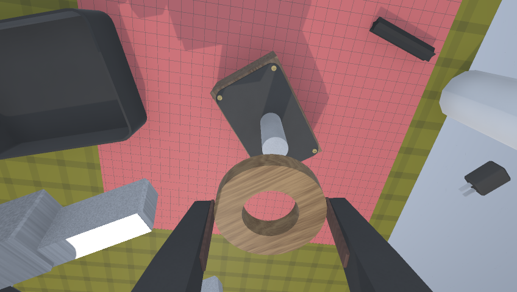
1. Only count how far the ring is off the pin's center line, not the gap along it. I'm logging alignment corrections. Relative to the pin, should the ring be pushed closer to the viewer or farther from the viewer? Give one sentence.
It should be pushed farther from the viewer.

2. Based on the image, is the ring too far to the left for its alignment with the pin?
Yes
